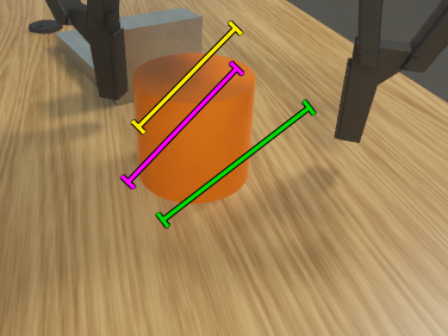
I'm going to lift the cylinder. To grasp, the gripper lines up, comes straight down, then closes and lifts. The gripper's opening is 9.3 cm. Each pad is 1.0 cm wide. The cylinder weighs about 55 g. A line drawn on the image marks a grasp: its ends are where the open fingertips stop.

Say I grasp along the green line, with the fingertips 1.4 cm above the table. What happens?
A finger catches its edge, and pushes it aside.
